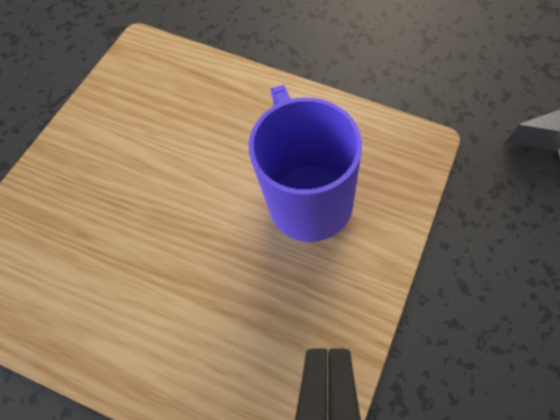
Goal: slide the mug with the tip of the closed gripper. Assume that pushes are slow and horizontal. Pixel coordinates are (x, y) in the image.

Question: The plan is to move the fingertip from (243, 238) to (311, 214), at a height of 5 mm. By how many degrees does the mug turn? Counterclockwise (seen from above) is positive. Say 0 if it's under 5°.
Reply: 28
